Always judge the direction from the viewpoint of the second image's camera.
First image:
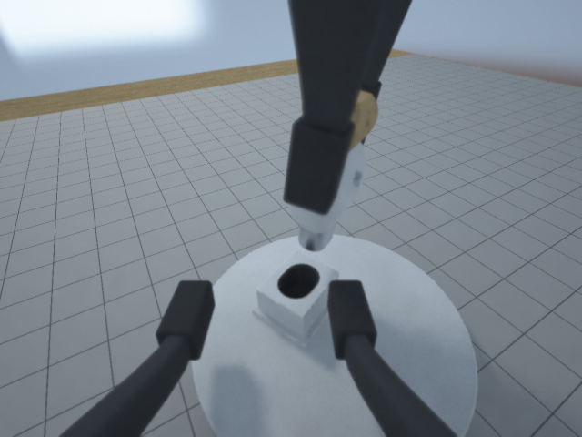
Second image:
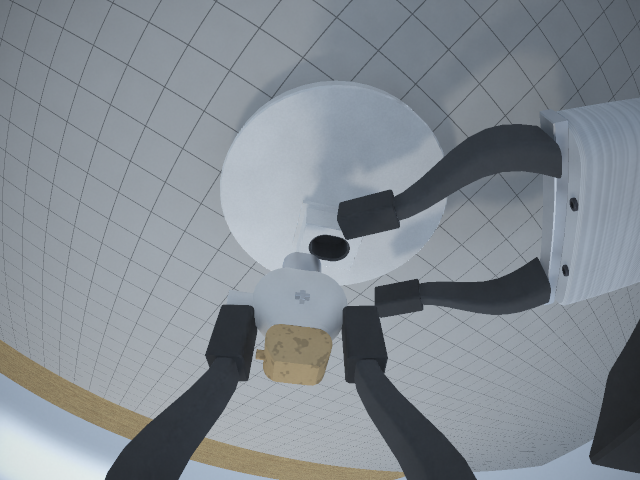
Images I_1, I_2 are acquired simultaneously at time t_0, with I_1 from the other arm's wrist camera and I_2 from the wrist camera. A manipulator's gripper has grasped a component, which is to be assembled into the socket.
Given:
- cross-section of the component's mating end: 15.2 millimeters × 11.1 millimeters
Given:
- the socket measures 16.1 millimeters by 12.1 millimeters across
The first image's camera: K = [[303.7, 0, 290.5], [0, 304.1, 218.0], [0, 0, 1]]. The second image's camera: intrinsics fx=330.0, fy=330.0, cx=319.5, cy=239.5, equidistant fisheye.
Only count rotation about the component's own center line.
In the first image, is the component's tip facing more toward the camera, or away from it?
Away
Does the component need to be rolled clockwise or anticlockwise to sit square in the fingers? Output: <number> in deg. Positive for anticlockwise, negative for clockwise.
9
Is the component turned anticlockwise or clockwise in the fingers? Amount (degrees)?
Clockwise, 9°
